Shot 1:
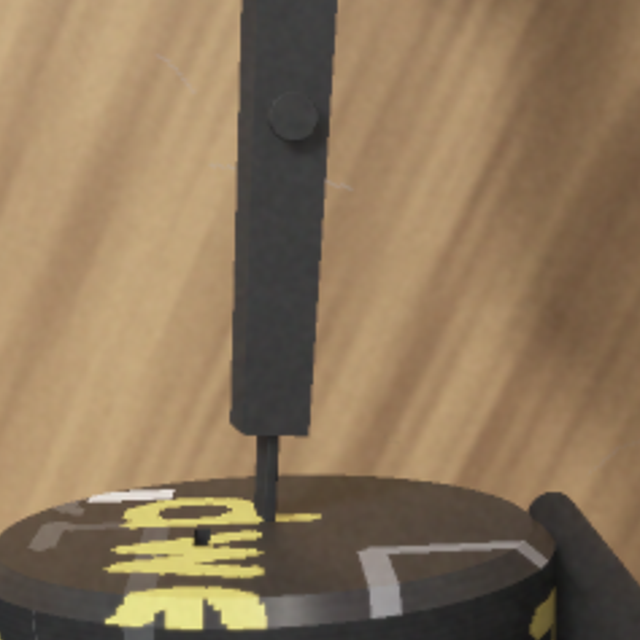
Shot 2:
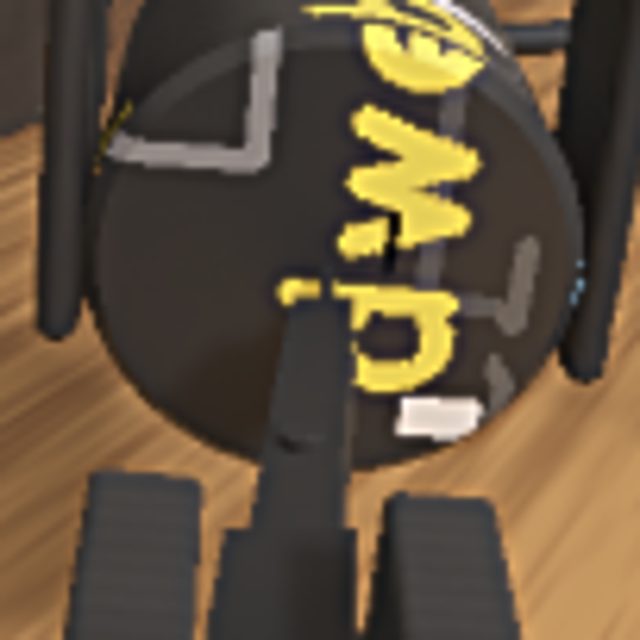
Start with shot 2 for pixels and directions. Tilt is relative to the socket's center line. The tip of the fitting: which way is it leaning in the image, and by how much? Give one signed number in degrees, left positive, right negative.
-5.4°
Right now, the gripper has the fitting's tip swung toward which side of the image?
Right
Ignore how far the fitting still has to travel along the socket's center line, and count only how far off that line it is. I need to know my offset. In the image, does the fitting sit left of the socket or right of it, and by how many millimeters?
Left of it, 5 mm
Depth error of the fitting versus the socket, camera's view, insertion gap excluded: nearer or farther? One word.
farther
